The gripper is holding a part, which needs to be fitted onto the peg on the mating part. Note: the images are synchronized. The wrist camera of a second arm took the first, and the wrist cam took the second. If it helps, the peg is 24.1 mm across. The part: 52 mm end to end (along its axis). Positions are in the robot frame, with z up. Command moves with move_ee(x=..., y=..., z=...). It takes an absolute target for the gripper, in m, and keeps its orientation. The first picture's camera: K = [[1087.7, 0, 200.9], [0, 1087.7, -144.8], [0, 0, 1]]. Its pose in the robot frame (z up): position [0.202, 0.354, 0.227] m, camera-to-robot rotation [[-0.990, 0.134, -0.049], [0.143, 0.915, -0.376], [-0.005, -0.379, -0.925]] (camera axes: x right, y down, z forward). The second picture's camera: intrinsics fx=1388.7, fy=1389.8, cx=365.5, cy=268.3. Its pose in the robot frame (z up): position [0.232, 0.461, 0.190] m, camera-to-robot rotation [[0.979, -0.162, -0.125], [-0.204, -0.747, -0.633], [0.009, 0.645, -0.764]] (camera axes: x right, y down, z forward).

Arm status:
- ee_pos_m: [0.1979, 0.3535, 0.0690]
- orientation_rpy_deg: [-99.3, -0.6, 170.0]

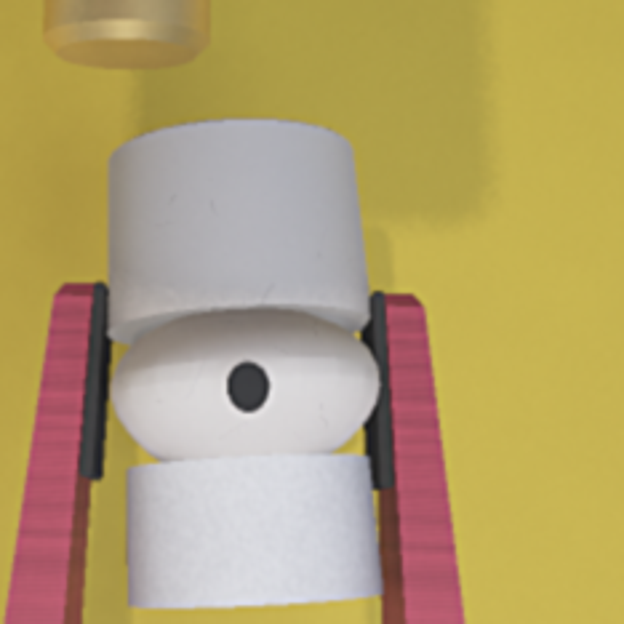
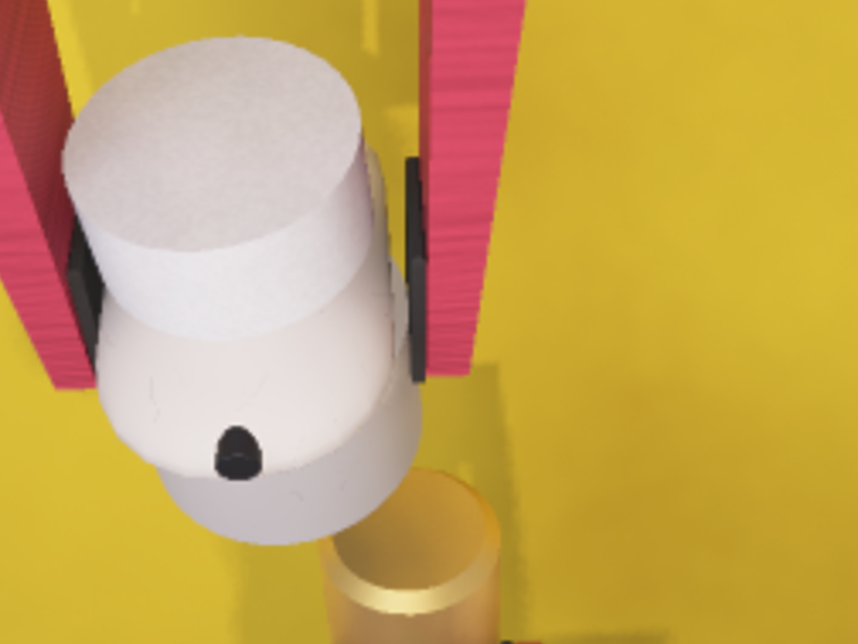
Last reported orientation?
[-99.3, -0.6, 170.0]
